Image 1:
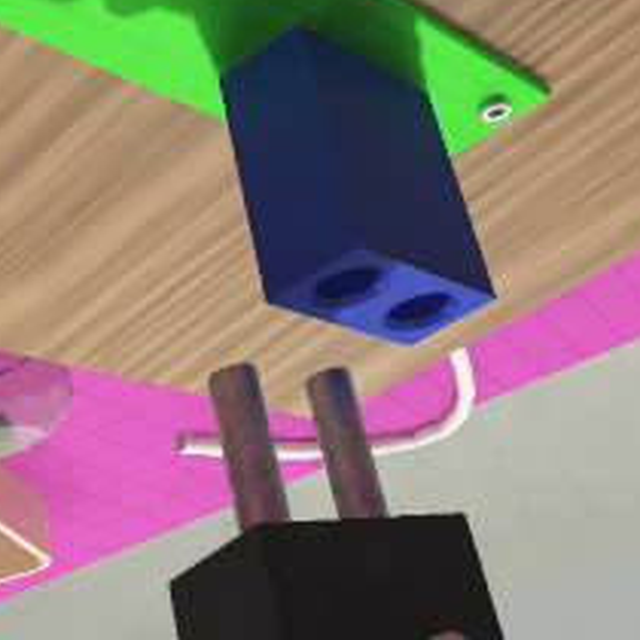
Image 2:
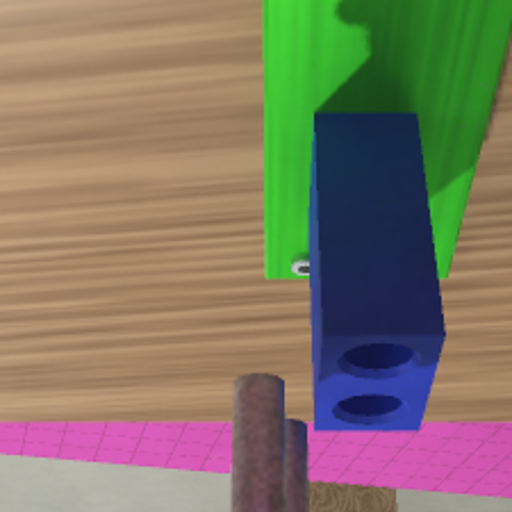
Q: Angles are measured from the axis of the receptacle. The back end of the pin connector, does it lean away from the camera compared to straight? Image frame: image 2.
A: Yes
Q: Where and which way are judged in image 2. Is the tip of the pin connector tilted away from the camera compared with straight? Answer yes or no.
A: no
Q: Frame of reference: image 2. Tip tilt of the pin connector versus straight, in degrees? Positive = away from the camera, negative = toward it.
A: -2.5°
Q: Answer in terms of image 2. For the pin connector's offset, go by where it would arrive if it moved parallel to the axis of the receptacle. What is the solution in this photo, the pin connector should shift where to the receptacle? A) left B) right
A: B
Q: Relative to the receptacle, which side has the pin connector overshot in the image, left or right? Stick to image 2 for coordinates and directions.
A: Left
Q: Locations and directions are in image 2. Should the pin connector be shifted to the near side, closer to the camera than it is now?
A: No
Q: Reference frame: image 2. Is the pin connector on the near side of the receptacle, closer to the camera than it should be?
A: Yes
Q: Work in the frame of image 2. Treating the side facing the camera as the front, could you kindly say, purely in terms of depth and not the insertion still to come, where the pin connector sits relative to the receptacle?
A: In front of it
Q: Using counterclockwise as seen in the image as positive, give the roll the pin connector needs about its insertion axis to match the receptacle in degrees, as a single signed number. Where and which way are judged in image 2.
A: -11.5
